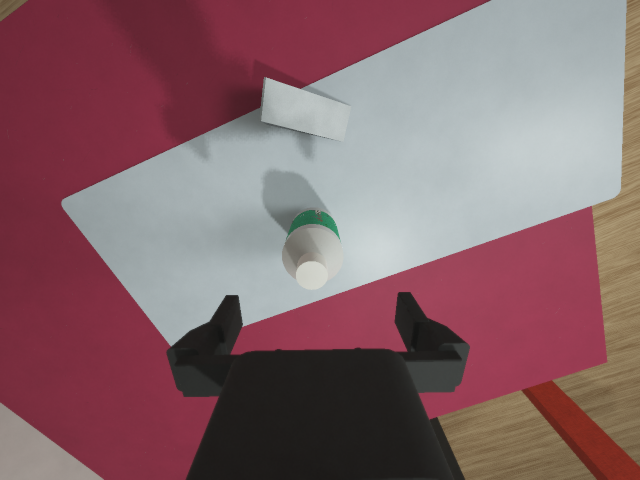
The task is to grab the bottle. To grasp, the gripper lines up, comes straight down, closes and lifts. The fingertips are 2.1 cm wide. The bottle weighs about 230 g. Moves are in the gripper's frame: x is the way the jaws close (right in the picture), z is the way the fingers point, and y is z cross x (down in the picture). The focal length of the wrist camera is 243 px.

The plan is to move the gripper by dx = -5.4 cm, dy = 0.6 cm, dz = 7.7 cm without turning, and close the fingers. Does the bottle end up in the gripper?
No

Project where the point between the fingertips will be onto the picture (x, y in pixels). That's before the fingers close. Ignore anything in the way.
(262, 265)

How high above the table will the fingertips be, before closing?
10.9 cm

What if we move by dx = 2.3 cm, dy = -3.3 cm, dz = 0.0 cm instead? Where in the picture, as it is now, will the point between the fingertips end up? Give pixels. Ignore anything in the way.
(355, 261)

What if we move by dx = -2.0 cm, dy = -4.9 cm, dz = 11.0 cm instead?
(297, 200)
